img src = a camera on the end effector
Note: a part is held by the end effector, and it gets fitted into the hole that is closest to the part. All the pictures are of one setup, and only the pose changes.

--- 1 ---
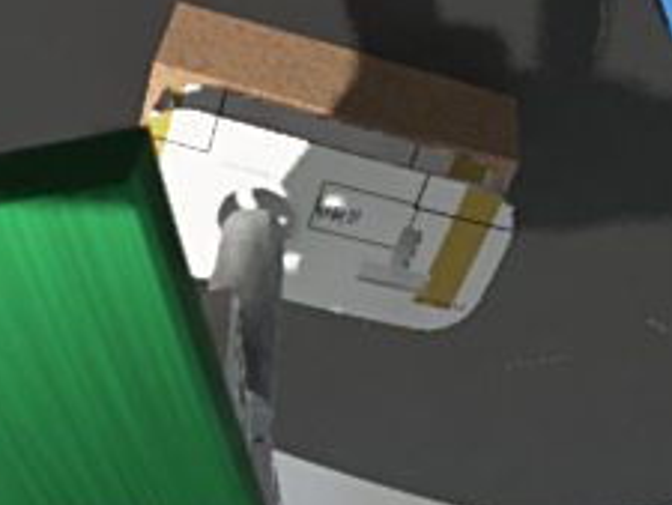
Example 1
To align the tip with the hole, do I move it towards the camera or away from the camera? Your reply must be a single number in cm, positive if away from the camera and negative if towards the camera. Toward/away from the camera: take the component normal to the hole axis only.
0.00
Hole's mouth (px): (255, 222)
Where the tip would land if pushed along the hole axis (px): (255, 222)

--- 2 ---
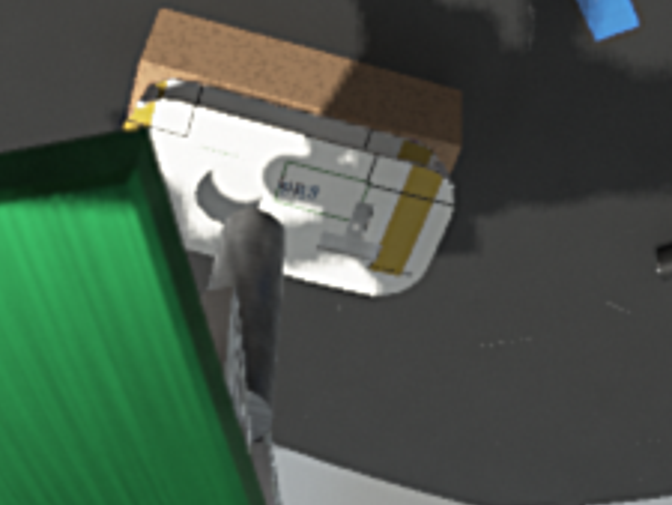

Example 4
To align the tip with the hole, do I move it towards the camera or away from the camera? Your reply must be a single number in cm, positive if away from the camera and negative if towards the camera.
0.79
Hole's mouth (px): (228, 197)
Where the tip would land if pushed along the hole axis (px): (259, 174)

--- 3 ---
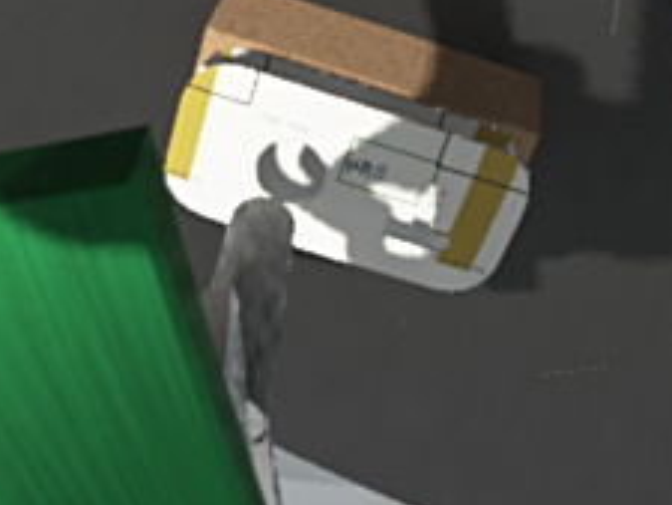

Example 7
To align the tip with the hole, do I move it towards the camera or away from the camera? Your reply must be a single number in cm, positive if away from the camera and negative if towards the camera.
-0.15
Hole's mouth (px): (289, 173)
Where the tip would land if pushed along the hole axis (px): (280, 176)

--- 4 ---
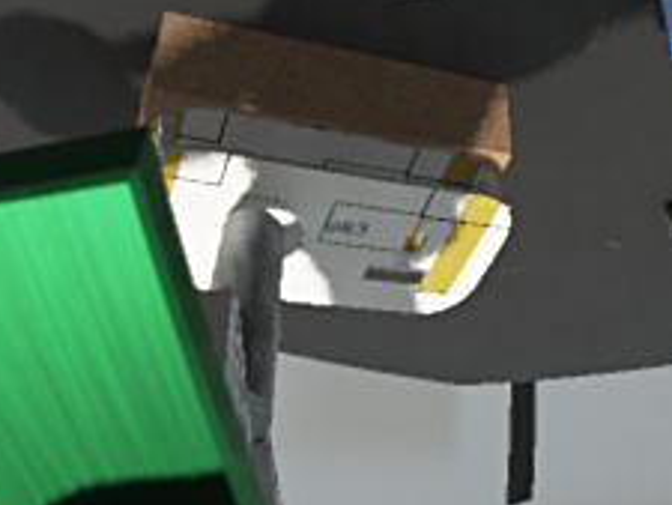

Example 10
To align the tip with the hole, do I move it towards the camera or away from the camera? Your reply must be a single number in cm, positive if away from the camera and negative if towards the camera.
0.64
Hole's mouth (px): (266, 241)
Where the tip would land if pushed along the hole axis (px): (252, 221)

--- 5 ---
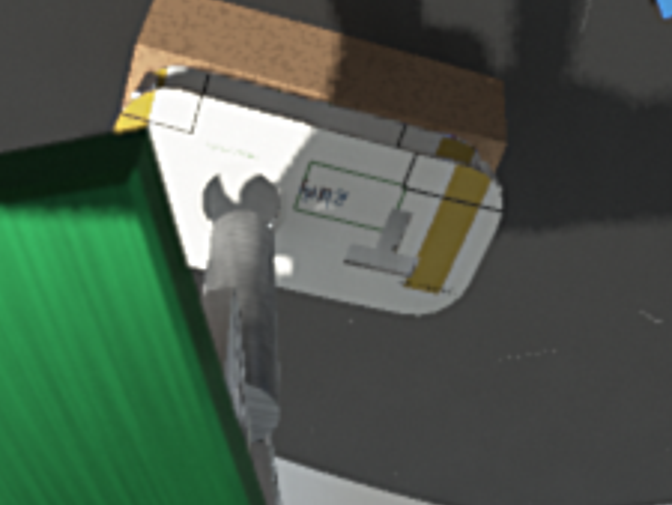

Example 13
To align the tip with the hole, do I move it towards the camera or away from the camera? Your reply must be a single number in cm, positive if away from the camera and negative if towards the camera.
-0.54
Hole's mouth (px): (240, 205)
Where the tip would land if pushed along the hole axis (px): (243, 227)

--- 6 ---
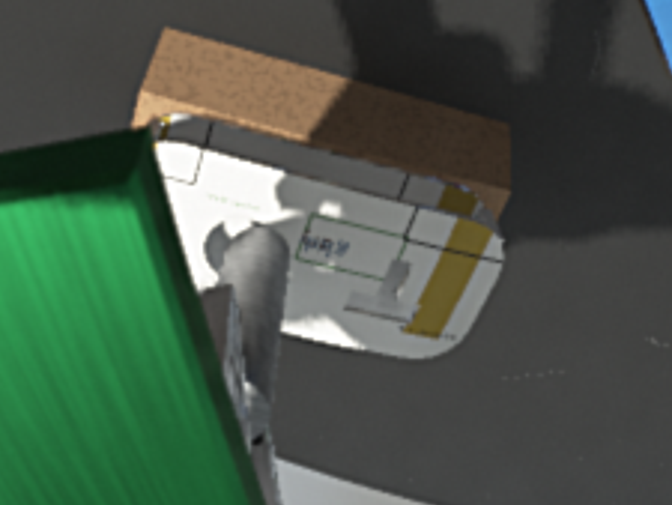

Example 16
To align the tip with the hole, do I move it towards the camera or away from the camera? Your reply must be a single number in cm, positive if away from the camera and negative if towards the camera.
0.09
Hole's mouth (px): (241, 253)
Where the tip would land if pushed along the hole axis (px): (258, 252)

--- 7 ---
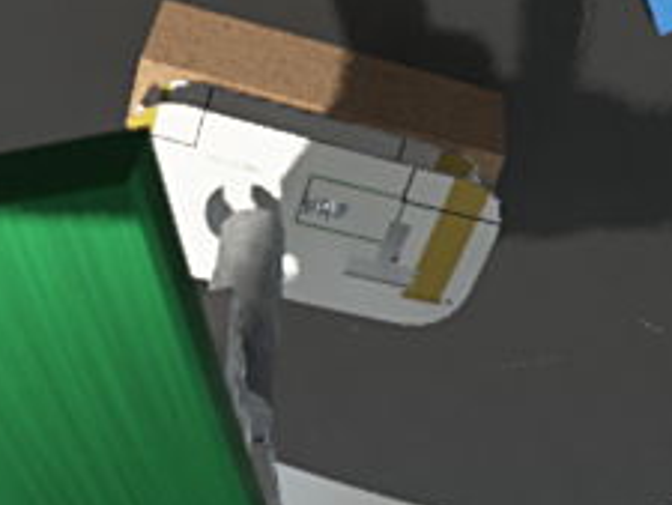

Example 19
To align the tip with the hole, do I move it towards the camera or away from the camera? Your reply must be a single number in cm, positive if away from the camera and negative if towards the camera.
-0.08
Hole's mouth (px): (242, 217)
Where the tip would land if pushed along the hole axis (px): (254, 221)

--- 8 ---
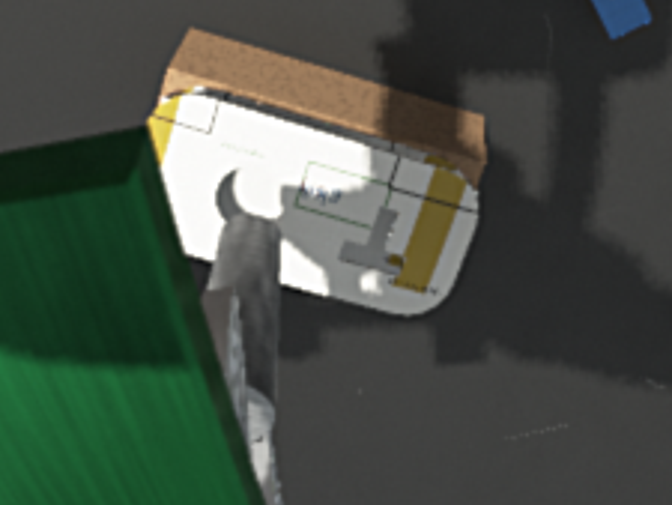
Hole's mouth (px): (248, 200)
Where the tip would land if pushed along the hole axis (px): (261, 204)
